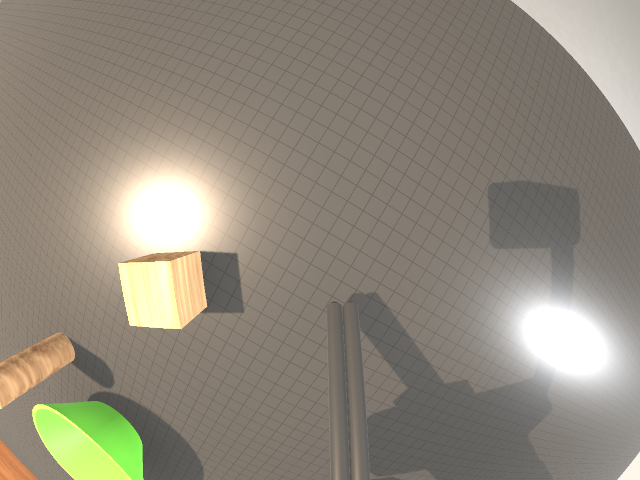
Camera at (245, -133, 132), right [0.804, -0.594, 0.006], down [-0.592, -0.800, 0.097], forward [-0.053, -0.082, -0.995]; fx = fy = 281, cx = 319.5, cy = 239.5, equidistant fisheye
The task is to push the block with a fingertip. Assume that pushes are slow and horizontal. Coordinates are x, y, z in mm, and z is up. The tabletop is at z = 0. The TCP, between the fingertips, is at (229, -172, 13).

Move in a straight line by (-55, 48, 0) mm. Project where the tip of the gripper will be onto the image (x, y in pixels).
(186, 287)

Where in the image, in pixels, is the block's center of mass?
(164, 287)

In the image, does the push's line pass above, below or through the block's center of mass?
Through it

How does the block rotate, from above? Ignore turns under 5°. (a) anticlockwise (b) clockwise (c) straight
c
